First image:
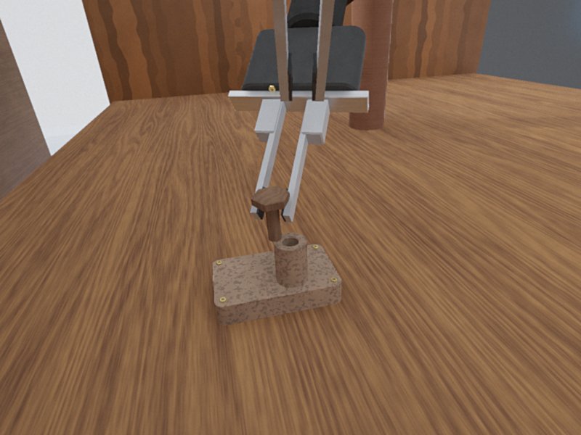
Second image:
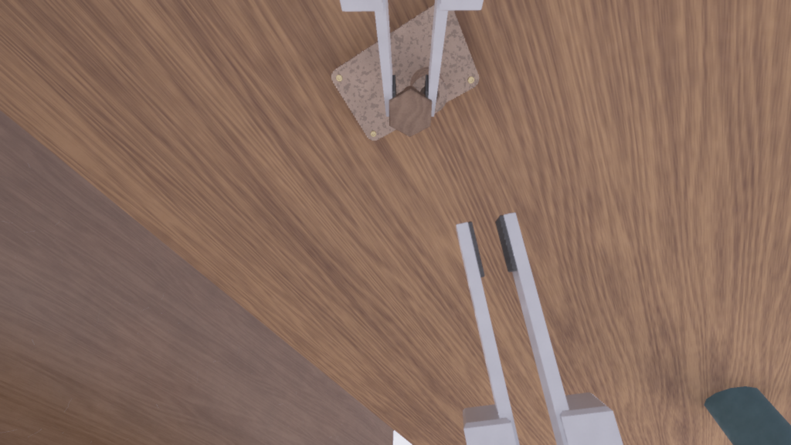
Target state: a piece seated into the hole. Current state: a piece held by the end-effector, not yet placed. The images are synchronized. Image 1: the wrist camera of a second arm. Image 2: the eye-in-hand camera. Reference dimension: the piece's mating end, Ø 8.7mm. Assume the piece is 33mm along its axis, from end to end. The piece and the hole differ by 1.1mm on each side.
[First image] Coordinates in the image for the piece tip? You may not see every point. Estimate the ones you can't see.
[275, 237]
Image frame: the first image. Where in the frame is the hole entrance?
[290, 241]
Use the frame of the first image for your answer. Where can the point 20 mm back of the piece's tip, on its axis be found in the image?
[272, 212]
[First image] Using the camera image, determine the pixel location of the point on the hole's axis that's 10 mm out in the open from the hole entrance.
[289, 228]
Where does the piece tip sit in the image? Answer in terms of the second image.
[410, 93]
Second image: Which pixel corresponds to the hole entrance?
[428, 95]
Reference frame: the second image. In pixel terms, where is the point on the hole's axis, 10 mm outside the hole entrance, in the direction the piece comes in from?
[429, 99]
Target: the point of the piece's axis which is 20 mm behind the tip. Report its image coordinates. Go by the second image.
[410, 105]
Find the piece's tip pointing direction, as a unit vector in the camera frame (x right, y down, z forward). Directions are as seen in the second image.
[0.03, -0.63, 0.78]
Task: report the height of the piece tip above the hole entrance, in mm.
0.5
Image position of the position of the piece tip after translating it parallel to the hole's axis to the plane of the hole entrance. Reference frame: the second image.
[410, 93]
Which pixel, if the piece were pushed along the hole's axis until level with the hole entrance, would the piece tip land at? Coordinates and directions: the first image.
[275, 238]
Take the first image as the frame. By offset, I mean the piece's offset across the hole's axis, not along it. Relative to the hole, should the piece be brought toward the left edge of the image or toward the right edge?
It should be brought toward the right edge.
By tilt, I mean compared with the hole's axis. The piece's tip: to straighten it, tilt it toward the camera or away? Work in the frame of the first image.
Toward, by 5°.
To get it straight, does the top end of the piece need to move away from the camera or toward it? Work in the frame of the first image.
Away
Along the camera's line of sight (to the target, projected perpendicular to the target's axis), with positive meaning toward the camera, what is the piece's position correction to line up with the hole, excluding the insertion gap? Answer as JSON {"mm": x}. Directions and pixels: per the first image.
{"mm": 4.5}
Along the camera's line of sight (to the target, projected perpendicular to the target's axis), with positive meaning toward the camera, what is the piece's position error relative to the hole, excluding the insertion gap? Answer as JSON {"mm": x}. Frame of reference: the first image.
{"mm": -4.5}
